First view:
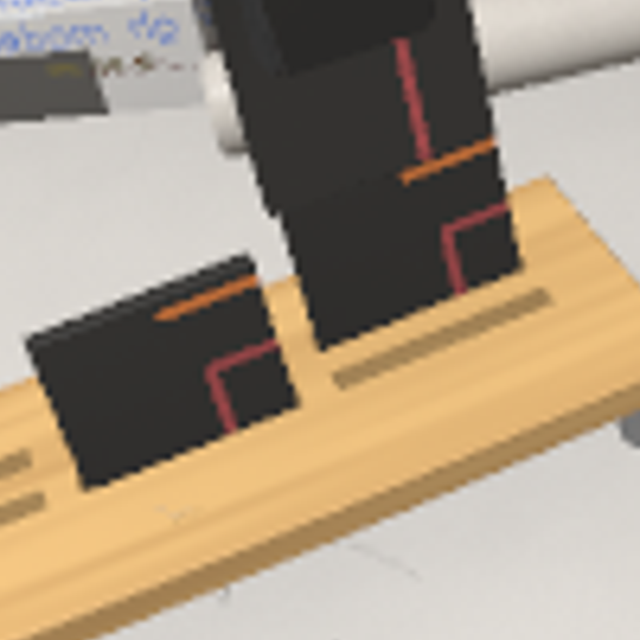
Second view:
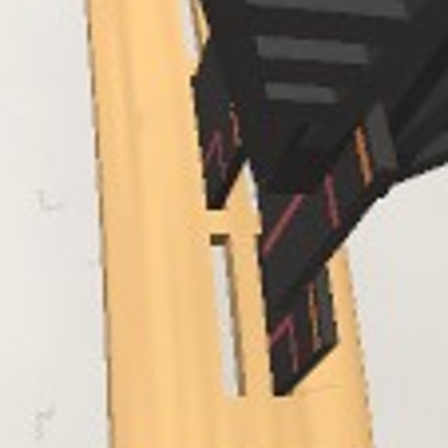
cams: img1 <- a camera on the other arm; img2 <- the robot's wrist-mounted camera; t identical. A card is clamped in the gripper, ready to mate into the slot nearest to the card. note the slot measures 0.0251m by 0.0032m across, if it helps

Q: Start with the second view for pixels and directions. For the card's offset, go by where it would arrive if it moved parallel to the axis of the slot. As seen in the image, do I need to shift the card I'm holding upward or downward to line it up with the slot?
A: downward

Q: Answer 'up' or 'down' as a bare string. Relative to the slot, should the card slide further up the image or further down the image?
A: down

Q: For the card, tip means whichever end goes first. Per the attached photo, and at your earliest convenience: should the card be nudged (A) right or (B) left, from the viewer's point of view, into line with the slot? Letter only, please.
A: A
